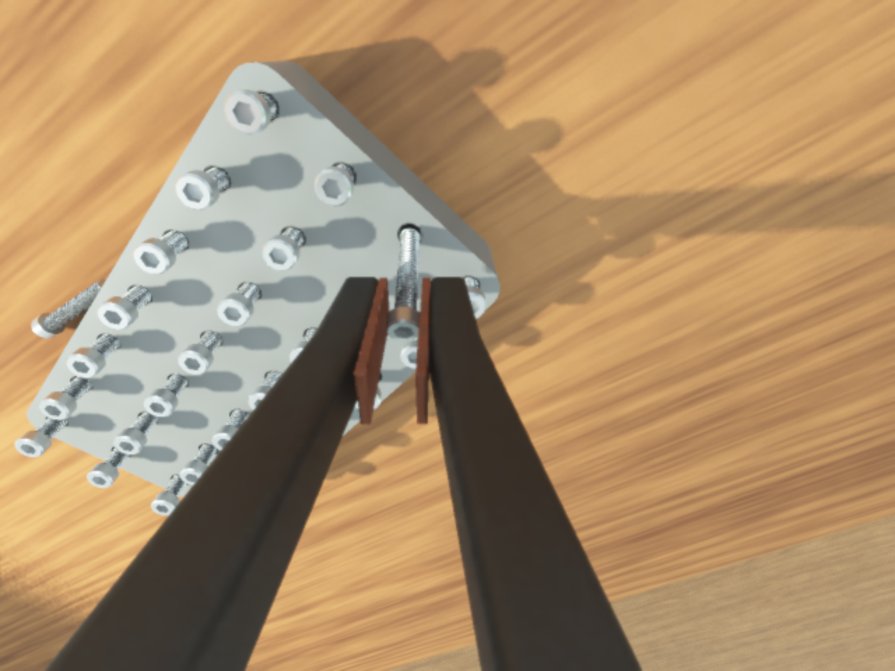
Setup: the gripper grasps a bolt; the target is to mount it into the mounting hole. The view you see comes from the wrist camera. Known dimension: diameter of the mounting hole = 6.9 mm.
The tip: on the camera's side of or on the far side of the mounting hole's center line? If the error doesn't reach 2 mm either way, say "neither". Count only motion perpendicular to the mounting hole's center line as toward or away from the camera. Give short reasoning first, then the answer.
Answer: Tip at [410, 235], mounting hole at [410, 234]
Gap along the axis ≈ 1.1 mm
Pushed straight in, it lands at [410, 234]
Its miss has a component of 0.4 px towards the camera
Scale that way ≈ 3.18 px/mm
Offset = 0.4 / 3.18 = 0.1 mm
=> neither
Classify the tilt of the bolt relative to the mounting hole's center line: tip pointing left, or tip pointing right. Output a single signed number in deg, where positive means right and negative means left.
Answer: -4
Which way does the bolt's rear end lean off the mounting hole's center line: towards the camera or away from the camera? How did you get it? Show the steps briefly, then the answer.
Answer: If it were straight, the bolt would be seen about 20° from end-on
It's seen about 40° from end-on
Its rear end leans 40 - 20 = 20° away from the camera, so its tip points towards the camera
=> Away
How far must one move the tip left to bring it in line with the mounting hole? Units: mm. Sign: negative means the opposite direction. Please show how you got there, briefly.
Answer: Tip at [410, 235], mounting hole at [410, 234]
Gap along the axis ≈ 1.1 mm
Pushed straight in, it lands at [410, 234]
Its miss has a component of 0.3 px right
Scale that way ≈ 3.34 px/mm
Offset = 0.3 / 3.34 = 0.1 mm
=> 0.1
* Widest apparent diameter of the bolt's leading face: 19 px
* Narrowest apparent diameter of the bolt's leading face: 15 px
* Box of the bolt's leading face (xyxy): [400, 228, 419, 243]
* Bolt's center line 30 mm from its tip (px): [405, 312]
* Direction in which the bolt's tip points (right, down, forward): [-0.01, -0.80, 0.60]
